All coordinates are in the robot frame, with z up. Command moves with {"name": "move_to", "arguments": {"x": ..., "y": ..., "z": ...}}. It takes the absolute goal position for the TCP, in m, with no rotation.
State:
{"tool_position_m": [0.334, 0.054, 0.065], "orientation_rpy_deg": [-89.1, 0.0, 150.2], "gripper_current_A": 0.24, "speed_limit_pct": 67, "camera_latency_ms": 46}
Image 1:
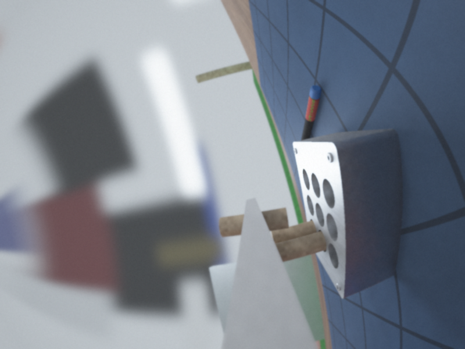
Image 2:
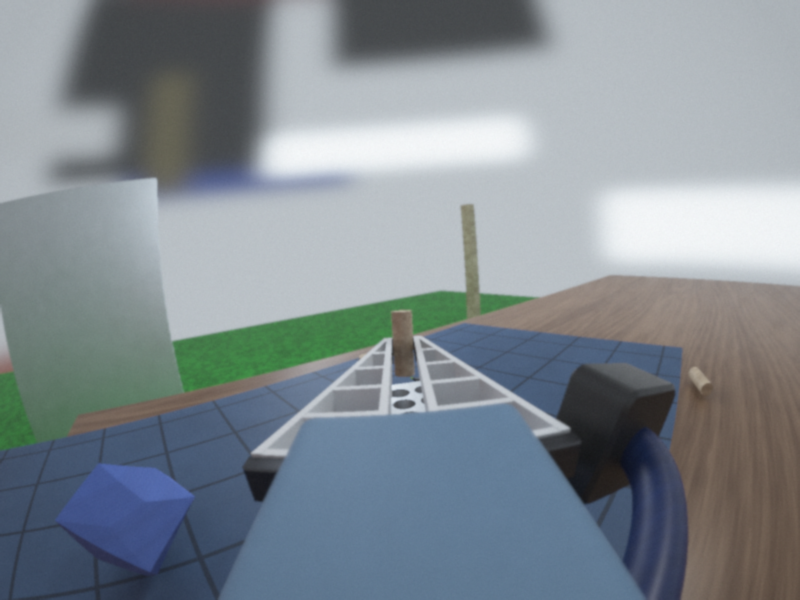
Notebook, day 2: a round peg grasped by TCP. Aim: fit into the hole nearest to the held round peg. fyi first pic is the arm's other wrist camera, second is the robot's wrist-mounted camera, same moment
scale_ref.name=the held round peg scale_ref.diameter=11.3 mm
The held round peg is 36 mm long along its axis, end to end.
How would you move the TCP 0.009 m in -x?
{"name": "move_to", "arguments": {"x": 0.325, "y": 0.054, "z": 0.065}}
